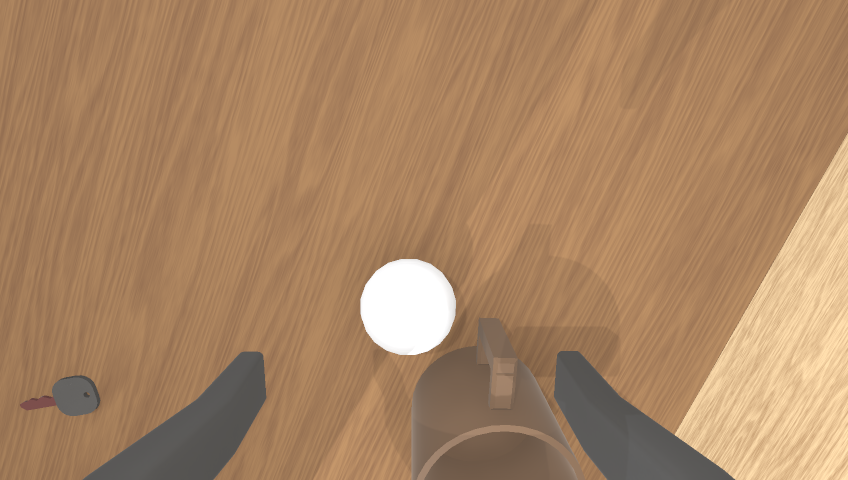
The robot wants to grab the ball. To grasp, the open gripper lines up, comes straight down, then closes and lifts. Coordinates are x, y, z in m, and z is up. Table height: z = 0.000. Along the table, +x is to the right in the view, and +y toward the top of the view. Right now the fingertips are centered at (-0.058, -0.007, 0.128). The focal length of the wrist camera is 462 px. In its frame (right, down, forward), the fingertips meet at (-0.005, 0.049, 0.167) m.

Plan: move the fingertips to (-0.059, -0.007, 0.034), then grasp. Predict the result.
It's held firmly, and lifts cleanly.

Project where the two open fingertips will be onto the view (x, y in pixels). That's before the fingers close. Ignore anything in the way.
(314, 291) and (501, 291)

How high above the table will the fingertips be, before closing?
0.034 m

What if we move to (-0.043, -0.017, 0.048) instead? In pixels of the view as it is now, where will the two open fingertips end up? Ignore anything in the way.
(341, 317) and (536, 317)

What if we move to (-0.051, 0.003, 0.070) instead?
(316, 296) and (534, 296)

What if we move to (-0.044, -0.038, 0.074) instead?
(331, 379) and (544, 378)

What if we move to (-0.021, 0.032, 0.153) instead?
(356, 296) and (712, 296)
